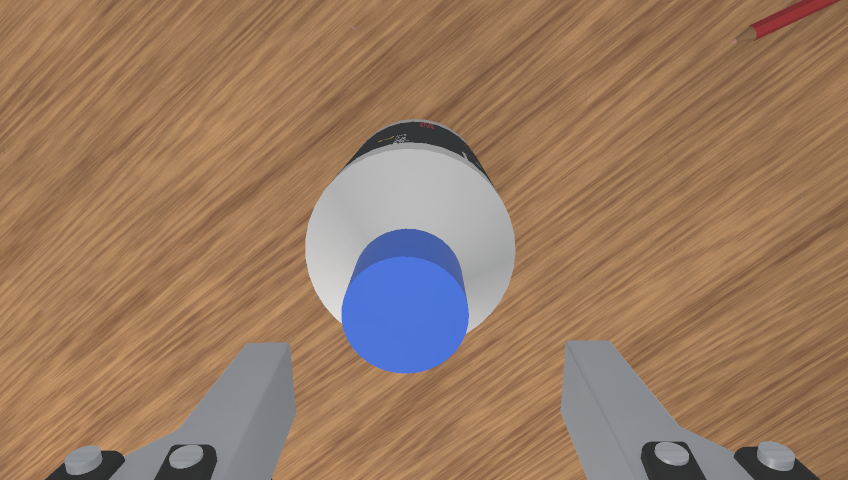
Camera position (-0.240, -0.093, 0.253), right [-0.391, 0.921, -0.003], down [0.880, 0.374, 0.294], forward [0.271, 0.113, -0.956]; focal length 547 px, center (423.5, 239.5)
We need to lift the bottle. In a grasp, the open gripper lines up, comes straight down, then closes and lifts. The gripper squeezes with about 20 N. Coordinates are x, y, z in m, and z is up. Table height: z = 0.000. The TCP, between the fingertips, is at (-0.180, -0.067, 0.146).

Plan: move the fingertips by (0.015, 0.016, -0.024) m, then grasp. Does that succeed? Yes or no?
No
